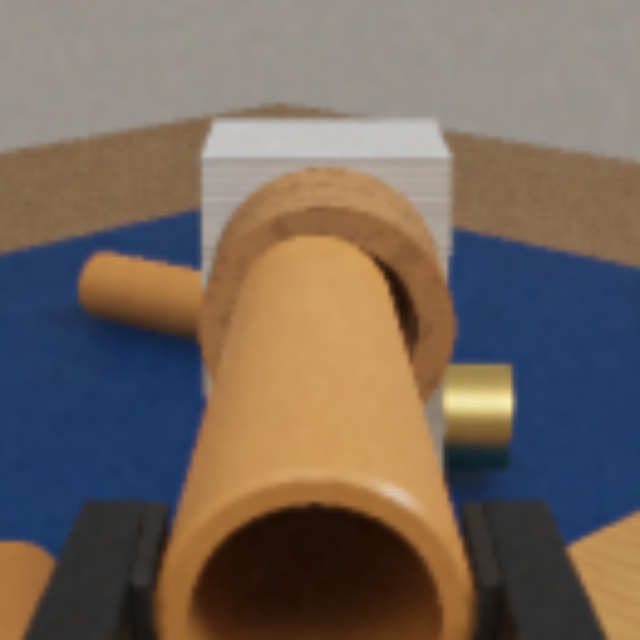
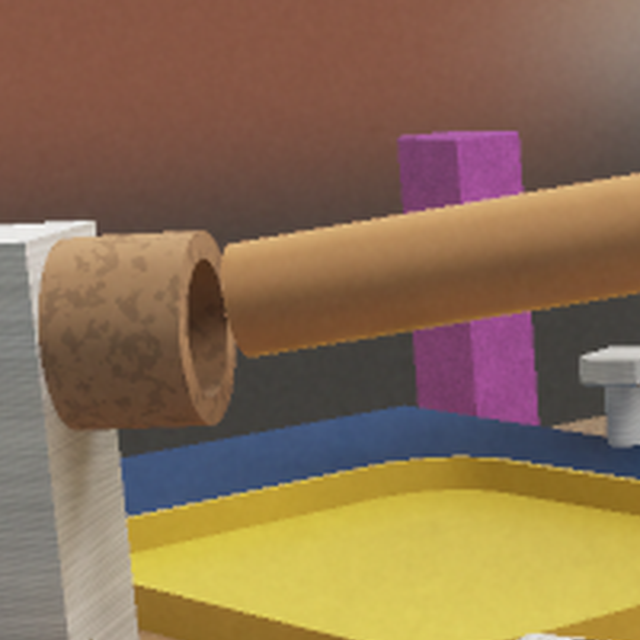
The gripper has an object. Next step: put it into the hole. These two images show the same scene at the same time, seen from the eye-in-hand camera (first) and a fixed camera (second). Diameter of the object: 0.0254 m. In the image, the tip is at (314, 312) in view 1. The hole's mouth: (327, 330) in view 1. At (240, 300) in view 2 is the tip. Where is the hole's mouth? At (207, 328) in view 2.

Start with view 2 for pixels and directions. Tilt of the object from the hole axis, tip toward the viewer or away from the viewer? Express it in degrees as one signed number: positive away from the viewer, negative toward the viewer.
1

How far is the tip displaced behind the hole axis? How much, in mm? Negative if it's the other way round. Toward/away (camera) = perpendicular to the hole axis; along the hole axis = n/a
-3

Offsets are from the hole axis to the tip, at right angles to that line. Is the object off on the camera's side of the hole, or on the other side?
the camera's side

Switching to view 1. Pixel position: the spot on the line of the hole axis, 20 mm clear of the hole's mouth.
(328, 370)

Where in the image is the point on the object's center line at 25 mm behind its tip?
(314, 345)

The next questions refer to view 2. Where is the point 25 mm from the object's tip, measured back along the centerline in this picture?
(348, 282)

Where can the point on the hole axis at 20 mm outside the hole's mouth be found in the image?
(294, 324)

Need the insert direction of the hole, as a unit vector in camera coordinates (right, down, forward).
[-0.99, 0.04, 0.13]

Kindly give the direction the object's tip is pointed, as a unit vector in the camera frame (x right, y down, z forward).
[-0.98, 0.15, 0.16]

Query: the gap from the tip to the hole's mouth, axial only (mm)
9

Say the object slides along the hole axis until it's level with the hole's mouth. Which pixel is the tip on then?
(202, 302)

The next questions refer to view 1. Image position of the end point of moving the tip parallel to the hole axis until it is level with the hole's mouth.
(314, 296)

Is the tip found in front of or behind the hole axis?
in front

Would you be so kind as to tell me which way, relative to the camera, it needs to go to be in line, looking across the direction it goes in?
Away from the camera
